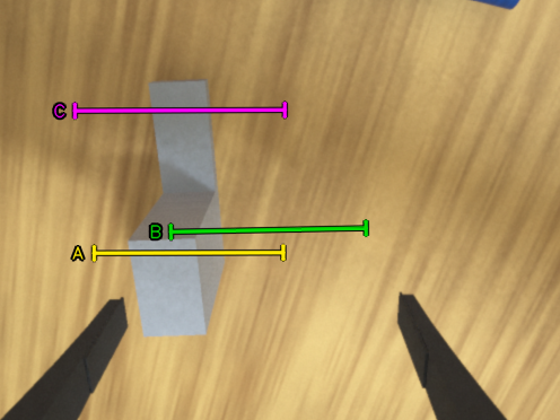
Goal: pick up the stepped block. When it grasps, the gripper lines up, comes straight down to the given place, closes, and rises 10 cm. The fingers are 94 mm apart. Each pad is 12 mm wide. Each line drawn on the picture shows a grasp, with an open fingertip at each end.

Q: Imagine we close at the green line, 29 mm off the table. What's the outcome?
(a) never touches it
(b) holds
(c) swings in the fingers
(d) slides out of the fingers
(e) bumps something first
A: e
